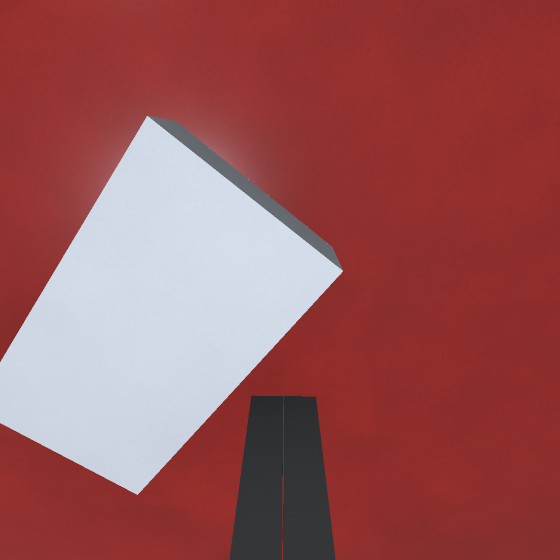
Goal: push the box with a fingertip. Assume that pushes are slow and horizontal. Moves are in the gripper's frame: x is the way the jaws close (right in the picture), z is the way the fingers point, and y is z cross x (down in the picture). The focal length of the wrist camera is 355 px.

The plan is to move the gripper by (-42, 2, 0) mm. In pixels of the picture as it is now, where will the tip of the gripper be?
(153, 424)

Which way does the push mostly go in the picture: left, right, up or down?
left

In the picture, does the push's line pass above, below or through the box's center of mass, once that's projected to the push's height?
Below it

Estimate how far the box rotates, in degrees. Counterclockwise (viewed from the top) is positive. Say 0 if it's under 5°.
-23

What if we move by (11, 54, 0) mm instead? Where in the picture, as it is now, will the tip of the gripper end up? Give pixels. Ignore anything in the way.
(311, 533)

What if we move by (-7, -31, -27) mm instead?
(249, 398)

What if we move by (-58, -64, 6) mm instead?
(74, 218)
